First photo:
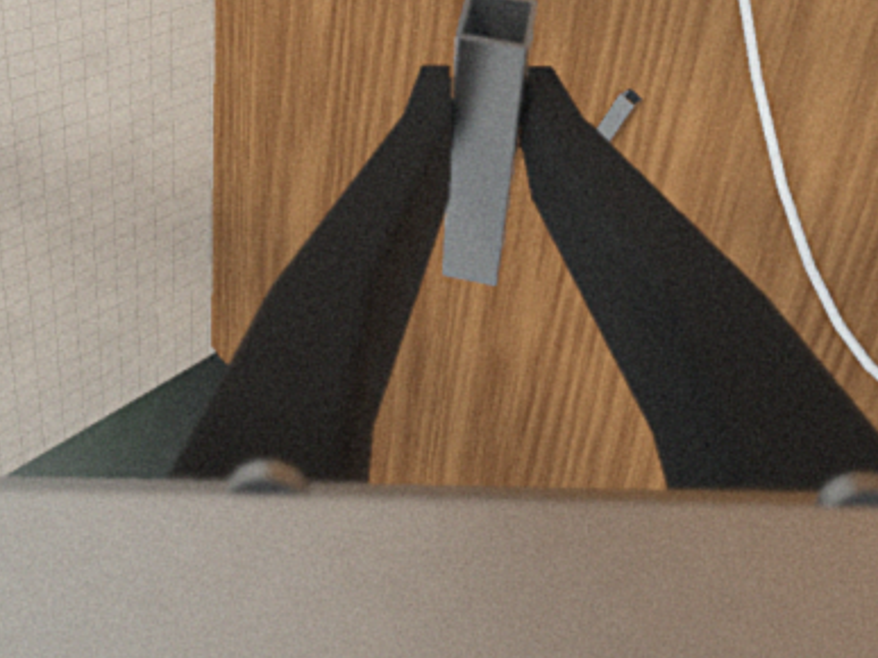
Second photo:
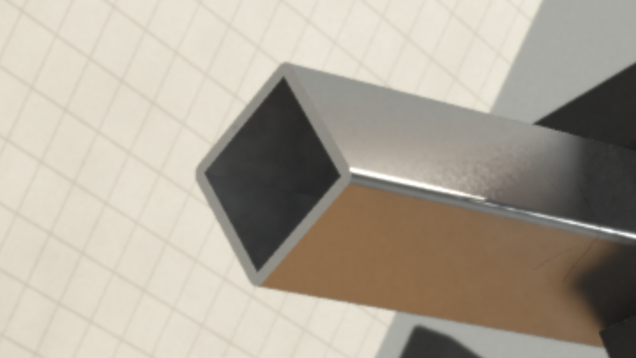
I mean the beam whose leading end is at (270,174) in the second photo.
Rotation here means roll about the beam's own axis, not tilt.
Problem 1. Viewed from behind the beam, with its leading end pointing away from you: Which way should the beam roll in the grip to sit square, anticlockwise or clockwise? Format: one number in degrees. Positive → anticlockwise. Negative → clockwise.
+11

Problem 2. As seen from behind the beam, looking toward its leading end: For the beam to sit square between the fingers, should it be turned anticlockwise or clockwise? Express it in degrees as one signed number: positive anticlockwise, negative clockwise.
+11

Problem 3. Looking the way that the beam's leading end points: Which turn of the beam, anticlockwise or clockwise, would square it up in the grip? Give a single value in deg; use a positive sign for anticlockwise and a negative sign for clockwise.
+11
